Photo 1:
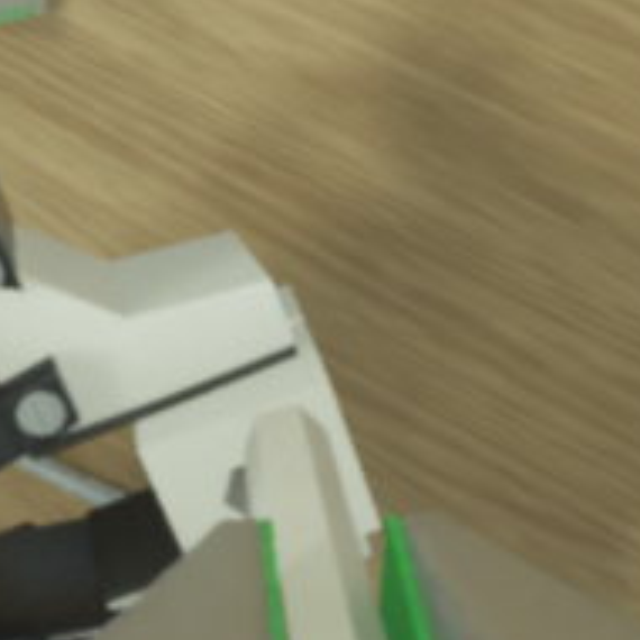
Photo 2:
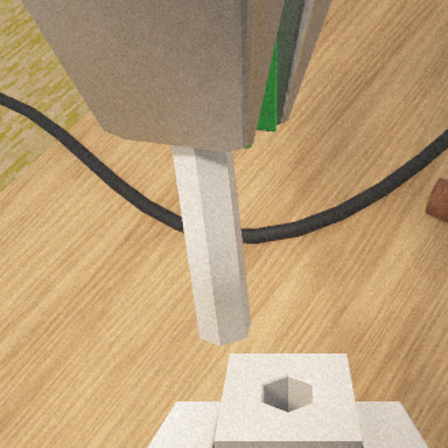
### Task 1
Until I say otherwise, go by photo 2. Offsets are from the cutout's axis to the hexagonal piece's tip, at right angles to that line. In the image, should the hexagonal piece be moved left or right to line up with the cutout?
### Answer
Right
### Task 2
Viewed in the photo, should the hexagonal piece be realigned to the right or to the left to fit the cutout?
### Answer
Right
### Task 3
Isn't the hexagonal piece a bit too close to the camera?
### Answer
No
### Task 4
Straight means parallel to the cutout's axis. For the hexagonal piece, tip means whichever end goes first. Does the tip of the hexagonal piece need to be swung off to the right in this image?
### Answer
No.
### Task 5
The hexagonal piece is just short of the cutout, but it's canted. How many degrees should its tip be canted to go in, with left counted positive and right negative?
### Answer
+4°
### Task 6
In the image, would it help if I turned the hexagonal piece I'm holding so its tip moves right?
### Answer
No
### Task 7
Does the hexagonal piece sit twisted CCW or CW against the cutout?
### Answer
It sits twisted 6° CW.
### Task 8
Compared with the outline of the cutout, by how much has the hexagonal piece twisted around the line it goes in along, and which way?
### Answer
Clockwise, 6°.
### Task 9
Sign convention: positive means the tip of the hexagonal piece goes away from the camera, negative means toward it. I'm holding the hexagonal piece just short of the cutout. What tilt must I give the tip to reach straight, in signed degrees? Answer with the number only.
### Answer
-2
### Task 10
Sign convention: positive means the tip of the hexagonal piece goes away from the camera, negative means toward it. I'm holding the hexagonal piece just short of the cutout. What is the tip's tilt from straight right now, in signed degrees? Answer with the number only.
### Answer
2
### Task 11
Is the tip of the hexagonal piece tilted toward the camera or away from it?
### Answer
away
